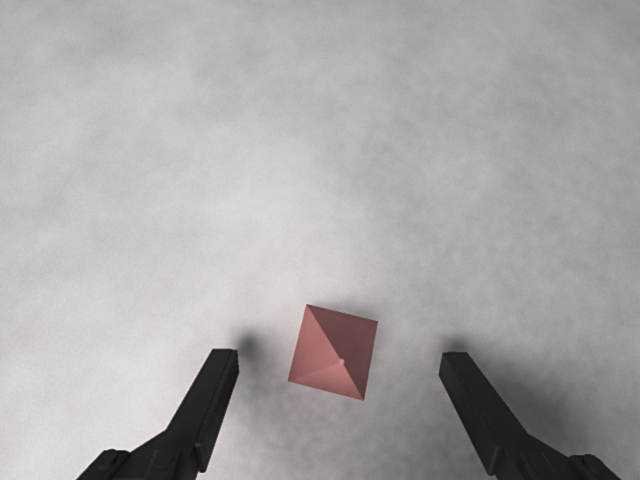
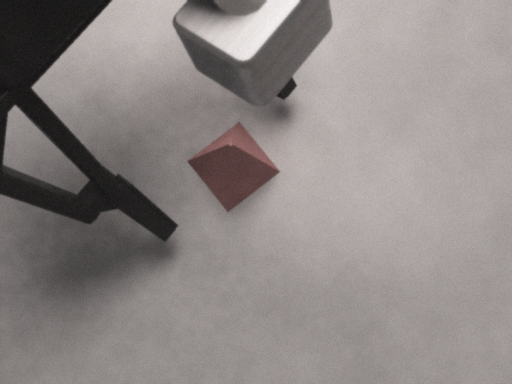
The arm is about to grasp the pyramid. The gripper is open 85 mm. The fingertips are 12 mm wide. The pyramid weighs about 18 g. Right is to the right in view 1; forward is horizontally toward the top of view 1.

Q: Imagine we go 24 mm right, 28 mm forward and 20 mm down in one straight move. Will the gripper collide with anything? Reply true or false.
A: true
